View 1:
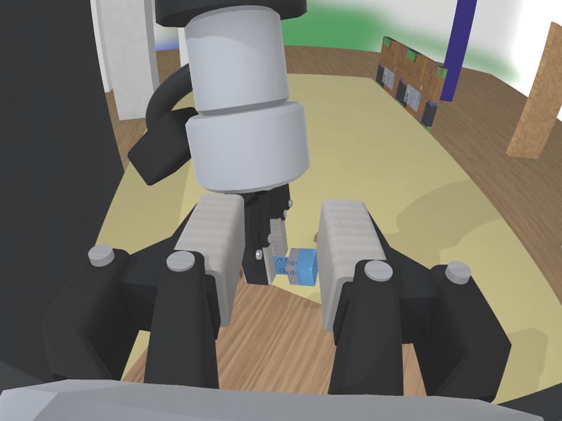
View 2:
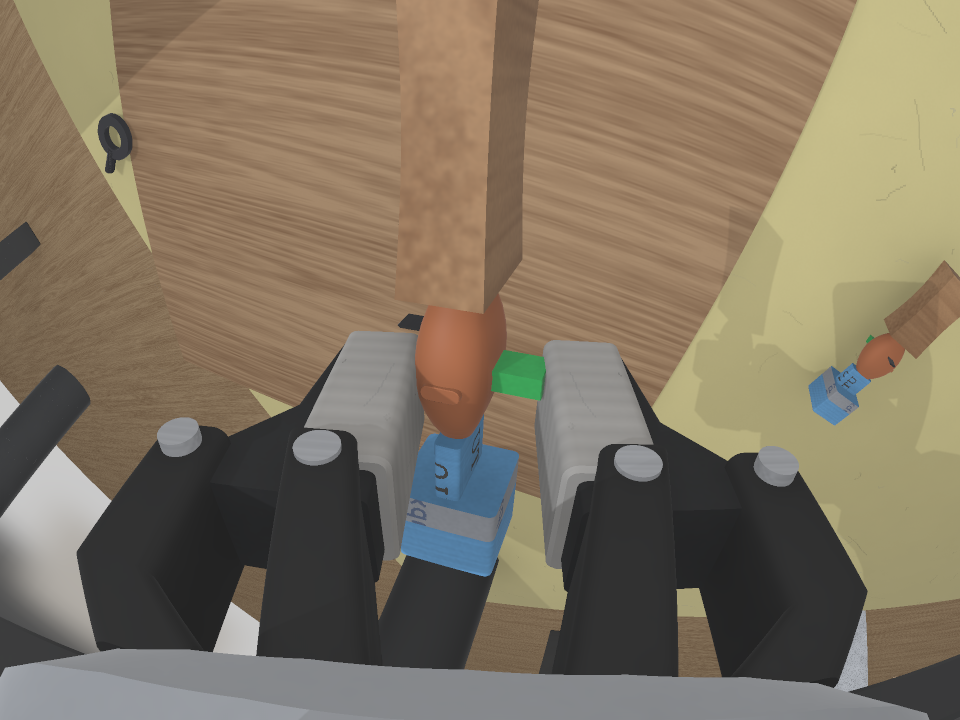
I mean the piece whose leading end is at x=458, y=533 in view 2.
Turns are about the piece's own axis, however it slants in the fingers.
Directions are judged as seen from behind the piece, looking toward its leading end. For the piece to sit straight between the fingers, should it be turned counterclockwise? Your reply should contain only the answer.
yes
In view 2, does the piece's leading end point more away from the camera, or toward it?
away
